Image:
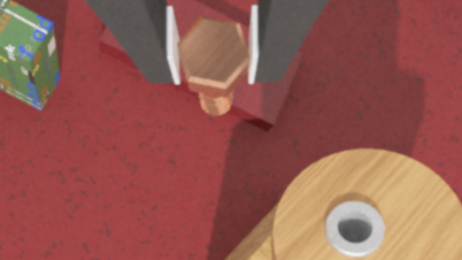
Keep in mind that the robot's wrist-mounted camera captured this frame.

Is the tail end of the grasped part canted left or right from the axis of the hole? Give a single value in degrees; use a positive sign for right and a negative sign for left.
5
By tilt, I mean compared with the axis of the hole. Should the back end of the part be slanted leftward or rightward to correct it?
It should be slanted leftward.
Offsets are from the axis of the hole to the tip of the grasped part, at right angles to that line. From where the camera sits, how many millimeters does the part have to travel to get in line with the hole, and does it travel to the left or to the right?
44.8 mm, to the right
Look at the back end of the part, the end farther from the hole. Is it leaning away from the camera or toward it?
Toward it
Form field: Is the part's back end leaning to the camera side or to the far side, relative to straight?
The back end leans 20° to the camera side.
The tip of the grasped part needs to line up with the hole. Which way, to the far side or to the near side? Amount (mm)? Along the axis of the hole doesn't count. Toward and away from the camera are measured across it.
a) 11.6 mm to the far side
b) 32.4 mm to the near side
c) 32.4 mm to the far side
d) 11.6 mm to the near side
b
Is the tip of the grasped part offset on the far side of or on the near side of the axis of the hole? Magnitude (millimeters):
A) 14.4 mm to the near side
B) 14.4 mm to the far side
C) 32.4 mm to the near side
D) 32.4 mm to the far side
D
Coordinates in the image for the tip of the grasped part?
(216, 100)
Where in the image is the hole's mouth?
(355, 227)
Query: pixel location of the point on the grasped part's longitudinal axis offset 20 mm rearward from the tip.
(215, 83)
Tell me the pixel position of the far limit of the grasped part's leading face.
(217, 84)
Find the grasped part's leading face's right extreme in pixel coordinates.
(231, 101)
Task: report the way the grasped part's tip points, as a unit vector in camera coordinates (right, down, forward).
[0.01, 0.01, 1.00]
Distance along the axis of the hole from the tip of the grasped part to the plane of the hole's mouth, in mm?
17.1 mm
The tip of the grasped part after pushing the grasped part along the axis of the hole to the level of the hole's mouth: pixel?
(220, 129)
